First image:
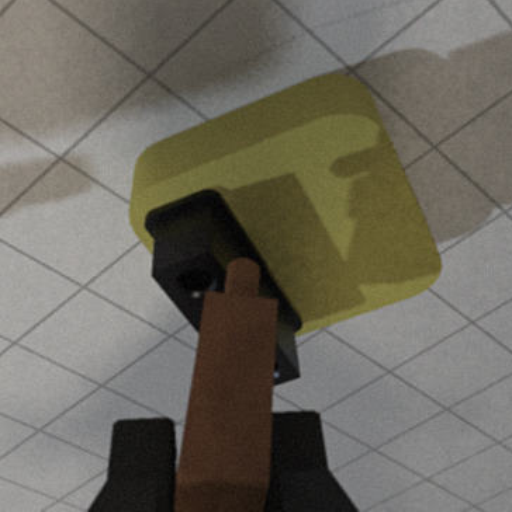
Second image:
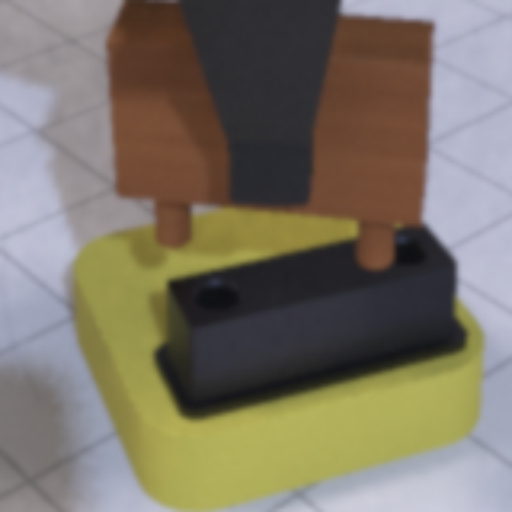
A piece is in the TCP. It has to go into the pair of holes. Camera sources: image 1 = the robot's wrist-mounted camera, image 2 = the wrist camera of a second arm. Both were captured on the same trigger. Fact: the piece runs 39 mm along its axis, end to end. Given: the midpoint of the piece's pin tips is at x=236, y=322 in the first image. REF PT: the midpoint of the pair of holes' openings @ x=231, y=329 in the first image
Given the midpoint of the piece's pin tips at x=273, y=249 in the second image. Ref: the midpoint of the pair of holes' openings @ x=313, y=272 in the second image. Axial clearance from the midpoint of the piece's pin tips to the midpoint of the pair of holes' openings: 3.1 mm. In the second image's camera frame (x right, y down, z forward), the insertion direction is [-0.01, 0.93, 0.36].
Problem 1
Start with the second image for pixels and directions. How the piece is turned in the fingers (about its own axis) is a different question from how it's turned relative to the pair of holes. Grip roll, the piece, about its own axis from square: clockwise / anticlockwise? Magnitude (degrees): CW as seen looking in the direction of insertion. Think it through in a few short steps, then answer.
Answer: Across its leading end, its midline runs from x=156, y=237 to x=392, y=261
Square in the fingers, that would run from x=155, y=244 to x=393, y=254
So it's rolled about 5° clockwise
Answer: Clockwise, 5°

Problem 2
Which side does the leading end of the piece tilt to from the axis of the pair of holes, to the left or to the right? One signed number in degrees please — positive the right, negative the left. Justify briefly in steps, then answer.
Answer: Leading end at x=273, y=249
10 mm back along its center line: x=273, y=196
If it were straight, that would be at x=273, y=190
The difference has a component of 0.5 px to the left
At about 6.93 px/mm, that's 0.5 / 6.93 = 0.1 mm
Its back end leans asin(0.1 / 10) = 1° that way, so its leading end points to the right
Answer: +1

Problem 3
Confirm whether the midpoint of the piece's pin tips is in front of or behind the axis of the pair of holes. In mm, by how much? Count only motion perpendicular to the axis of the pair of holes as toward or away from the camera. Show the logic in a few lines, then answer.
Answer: The second image: leading end at x=273, y=249, pair of holes at x=313, y=272
The first image: leading end at x=236, y=322, pair of holes at x=231, y=329
Let g be the gap along the axis, d the offset away from the second image's camera, and s the offset to the right in the second image
s ≈ -5.9 mm
In the second image it looks 3.2 mm out along the axis: 0.82 g + 0.58 d + 0.01 s = 3.2
In the first image it looks 1.0 mm across the axis (right is positive): 1.0 d + 0.03 s = 1.0
Solving: g = 3.1 mm, d = 1.2 mm
Answer: Behind, 1.2 mm

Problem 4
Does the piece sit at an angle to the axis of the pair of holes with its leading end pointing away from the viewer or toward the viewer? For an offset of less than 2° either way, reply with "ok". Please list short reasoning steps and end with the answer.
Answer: Leading end at x=273, y=249
10 mm back along its center line: x=273, y=196
If it were straight, that would be at x=273, y=190
The difference has a component of 5.1 px toward the viewer
At about 3.81 px/mm, that's 5.1 / 3.81 = 1.3 mm
Its back end leans asin(1.3 / 10) = 7° that way, so its leading end points away from the viewer
Answer: Away

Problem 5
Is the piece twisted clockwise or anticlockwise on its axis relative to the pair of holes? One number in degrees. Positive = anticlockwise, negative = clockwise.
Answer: -30

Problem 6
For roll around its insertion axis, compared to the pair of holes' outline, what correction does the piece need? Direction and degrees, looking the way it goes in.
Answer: Counterclockwise 30°

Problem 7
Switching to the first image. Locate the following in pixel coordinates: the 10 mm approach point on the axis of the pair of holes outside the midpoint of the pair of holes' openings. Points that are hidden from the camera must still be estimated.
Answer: x=233, y=376

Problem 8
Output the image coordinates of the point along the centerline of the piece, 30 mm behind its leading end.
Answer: x=218, y=492

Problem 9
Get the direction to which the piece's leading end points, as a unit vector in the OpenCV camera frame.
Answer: [0.08, -0.54, 0.84]

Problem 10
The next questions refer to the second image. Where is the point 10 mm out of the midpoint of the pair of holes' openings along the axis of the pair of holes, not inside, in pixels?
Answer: x=314, y=214

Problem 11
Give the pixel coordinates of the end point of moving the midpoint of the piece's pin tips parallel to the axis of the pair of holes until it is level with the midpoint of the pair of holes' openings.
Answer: x=273, y=267

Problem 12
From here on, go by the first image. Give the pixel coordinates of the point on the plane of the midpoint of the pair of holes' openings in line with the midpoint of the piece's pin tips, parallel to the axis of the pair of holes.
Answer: x=235, y=308
